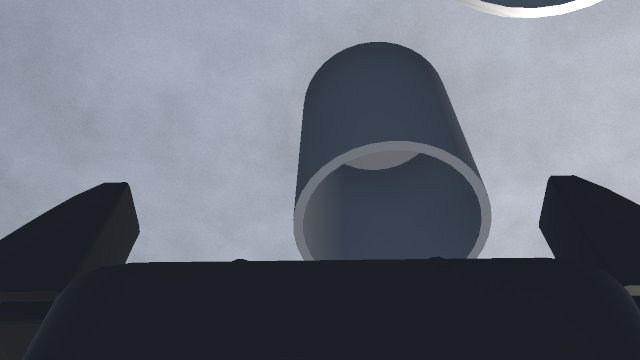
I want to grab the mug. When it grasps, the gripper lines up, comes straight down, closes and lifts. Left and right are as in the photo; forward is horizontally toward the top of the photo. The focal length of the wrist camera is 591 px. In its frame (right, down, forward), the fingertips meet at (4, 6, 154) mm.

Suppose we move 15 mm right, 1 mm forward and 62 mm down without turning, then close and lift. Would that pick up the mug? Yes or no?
No
